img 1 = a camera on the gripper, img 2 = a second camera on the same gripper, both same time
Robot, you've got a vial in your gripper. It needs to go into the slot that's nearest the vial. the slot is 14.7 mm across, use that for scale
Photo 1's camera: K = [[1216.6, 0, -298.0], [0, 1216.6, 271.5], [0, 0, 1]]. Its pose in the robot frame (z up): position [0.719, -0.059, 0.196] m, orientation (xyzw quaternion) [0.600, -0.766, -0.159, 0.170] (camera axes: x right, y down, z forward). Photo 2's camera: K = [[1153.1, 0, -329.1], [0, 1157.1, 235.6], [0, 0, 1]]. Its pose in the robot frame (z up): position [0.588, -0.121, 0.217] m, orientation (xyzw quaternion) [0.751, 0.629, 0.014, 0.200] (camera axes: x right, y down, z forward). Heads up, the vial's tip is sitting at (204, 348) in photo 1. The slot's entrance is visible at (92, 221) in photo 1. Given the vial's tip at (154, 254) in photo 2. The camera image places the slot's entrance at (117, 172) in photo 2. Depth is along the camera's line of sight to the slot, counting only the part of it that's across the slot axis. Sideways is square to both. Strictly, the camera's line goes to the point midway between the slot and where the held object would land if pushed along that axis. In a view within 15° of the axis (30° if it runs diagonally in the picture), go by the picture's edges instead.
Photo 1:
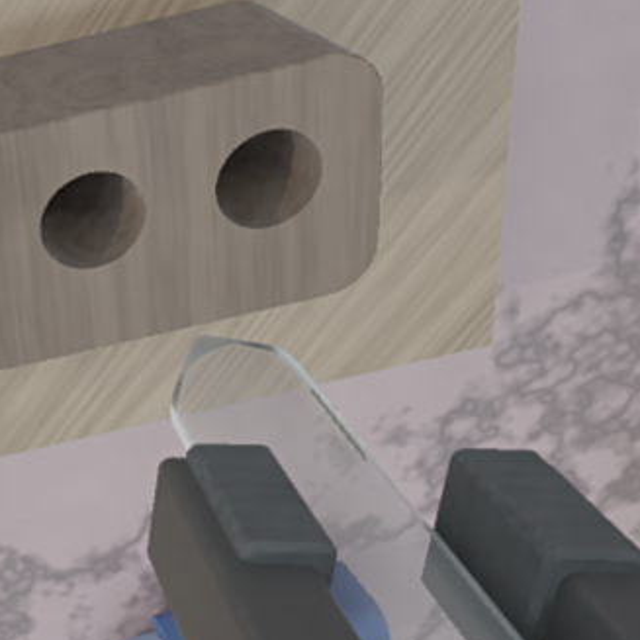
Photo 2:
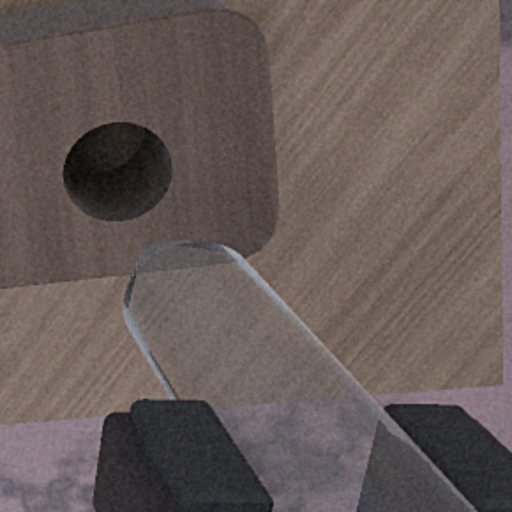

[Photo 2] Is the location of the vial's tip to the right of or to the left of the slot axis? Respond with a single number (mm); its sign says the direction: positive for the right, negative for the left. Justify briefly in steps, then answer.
Tip at (154, 254), slot at (117, 172)
Gap along the axis ≈ 34.8 mm
Pushed straight in, it lands at (117, 172)
Its miss has a component of 0.1 px to the left
Scale that way ≈ 7.49 px/mm
Offset = 0.1 / 7.49 = 0.0 mm
Answer: 0.0

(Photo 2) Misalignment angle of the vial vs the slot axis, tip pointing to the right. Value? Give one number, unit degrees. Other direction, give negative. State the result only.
-6

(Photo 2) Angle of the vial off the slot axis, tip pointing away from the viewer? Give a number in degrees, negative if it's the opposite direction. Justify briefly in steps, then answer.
Tip at (154, 254)
30 mm back along its center line: (254, 387)
If it were straight, that would be at (205, 364)
The difference has a component of 39.9 px away from the viewer
At about 10.19 px/mm, that's 39.9 / 10.19 = 3.9 mm
Its rear end leans asin(3.9 / 30) = 7° that way, so its tip points toward the viewer
Answer: -7
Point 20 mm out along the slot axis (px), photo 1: (151, 288)
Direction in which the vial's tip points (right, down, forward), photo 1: [0.08, -0.39, 0.92]
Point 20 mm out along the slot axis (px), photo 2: (136, 214)
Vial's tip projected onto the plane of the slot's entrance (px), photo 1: (92, 220)

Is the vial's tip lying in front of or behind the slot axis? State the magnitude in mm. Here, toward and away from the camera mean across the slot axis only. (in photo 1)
0.0 mm

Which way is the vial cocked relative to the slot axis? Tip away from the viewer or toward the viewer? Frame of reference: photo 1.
Away

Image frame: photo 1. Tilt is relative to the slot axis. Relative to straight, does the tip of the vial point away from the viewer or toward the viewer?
away
